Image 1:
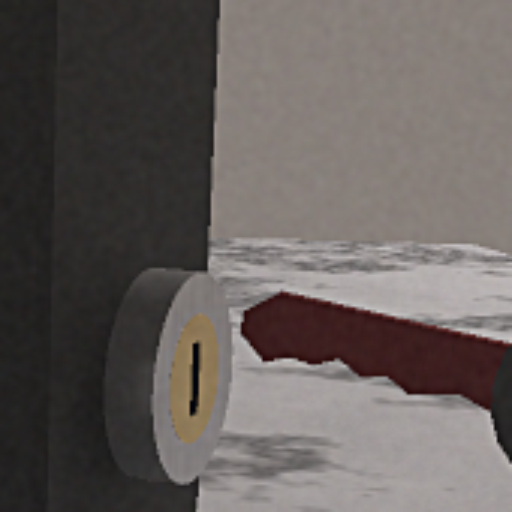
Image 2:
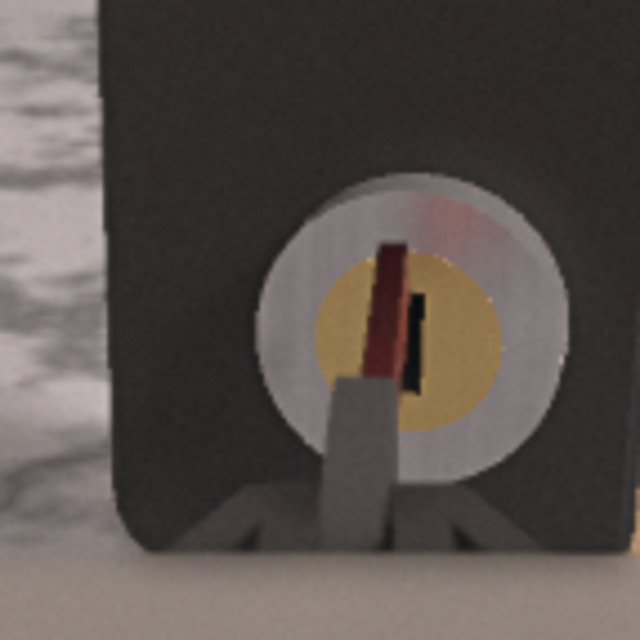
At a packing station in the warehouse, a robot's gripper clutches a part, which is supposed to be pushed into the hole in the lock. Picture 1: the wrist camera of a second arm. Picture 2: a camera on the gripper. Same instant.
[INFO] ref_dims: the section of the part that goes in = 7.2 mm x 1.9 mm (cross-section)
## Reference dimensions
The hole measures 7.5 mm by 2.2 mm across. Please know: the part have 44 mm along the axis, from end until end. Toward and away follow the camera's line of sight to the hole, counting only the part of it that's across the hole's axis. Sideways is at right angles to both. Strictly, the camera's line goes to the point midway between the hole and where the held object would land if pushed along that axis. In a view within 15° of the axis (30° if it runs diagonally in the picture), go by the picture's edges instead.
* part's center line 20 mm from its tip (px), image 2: (378, 421)
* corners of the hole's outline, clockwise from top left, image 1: (192, 343), (200, 341), (197, 413), (189, 417)

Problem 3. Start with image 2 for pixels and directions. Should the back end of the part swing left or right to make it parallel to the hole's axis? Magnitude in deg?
9° left

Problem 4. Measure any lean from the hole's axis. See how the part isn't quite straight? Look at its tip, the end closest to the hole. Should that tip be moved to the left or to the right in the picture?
Right
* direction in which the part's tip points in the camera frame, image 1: [-0.95, -0.25, 0.20]
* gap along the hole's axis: 5.1 mm
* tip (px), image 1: (243, 320)
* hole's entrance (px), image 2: (407, 343)
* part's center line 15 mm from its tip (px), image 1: (390, 354)
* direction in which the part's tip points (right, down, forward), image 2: [0.07, -0.53, 0.84]
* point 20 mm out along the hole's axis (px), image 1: (384, 399)
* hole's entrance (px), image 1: (194, 379)

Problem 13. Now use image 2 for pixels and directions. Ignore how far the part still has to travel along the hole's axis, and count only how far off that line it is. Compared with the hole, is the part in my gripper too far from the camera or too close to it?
It's too close to the camera.

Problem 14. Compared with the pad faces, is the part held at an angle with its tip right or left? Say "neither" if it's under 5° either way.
neither
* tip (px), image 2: (395, 274)

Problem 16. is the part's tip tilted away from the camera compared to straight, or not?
no

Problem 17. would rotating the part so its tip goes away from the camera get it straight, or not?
yes

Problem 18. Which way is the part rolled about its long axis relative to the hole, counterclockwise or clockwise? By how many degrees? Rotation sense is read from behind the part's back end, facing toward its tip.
1° counterclockwise
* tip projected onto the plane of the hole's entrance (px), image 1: (196, 316)
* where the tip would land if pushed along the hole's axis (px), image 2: (406, 253)
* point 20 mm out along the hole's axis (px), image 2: (358, 445)

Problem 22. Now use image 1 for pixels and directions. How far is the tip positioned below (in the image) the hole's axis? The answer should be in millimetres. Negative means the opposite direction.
-6.3

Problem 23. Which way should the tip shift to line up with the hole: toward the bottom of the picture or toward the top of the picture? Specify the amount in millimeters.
6.3 mm down
